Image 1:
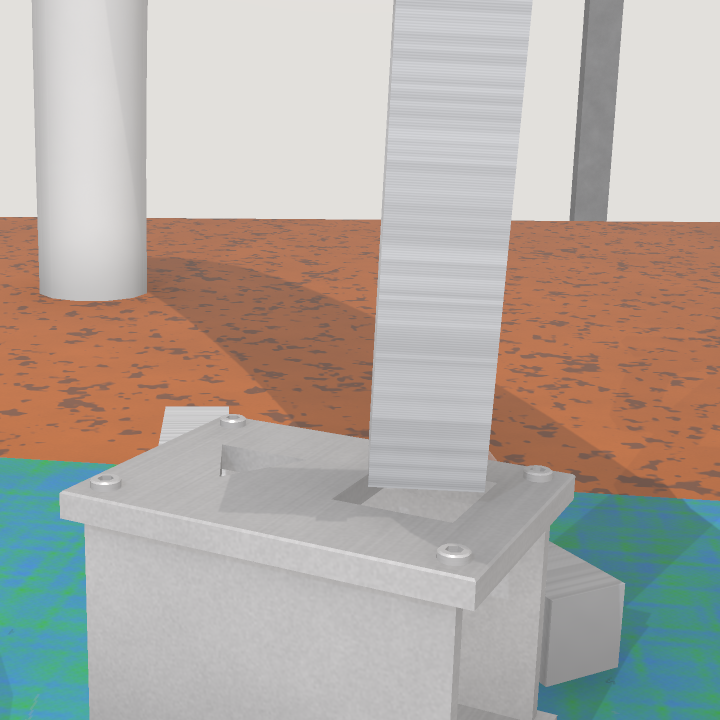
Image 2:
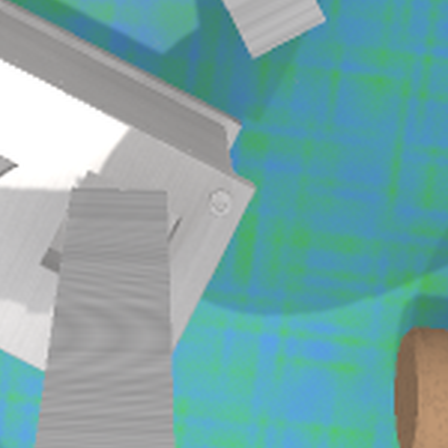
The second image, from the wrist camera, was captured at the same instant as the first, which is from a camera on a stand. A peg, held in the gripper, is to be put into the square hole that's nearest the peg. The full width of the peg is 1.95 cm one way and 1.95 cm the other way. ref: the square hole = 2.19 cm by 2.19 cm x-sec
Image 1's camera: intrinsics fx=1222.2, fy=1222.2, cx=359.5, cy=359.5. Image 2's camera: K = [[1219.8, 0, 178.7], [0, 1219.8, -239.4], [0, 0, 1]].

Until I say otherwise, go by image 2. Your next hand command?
Tilt the peg's tail end 8° toward the viewer, pivoting on its tip. Roll it 25° clockwise, as seen from its tail end. Shift the peg 1.1 mm to the left and 3.0 mm away from the viewer. Then guide it straight in.
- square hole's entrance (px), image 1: [416, 490]
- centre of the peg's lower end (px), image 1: [424, 463]
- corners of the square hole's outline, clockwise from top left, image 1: [331, 499], [384, 462], [497, 482], [452, 522]
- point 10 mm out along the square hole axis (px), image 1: [418, 435]
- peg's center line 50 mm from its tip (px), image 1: [445, 182]
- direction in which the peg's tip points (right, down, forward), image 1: [-0.05, 0.93, 0.38]
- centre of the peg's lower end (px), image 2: [117, 234]
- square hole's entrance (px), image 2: [111, 241]
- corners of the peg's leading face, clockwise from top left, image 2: [71, 187], [167, 190], [163, 281], [67, 277]
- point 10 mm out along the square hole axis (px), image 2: [108, 259]
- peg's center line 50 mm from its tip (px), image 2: [108, 389]
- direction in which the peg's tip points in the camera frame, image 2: [-0.02, -0.12, 0.99]
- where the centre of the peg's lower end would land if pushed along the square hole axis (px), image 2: [118, 227]
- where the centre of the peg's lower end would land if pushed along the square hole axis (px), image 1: [423, 485]
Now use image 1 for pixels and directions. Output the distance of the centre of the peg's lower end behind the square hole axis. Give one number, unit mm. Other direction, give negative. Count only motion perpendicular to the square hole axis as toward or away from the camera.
3.0
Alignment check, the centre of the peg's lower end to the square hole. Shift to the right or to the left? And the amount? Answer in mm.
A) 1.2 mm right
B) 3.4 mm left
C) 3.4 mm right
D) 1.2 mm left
D
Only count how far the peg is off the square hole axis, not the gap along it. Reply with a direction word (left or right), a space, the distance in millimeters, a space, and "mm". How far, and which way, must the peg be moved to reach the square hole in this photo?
left 1.2 mm
